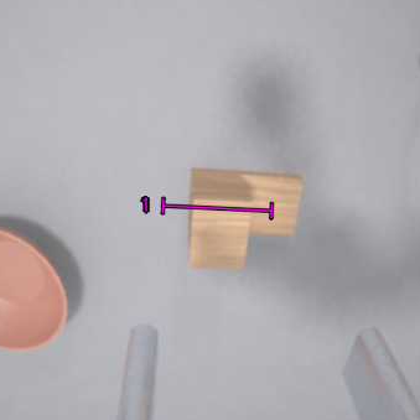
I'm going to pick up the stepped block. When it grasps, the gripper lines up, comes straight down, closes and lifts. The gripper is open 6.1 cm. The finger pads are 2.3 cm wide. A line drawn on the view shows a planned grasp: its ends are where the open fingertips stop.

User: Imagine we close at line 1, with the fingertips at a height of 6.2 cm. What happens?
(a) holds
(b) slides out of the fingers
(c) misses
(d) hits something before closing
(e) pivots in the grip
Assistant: c
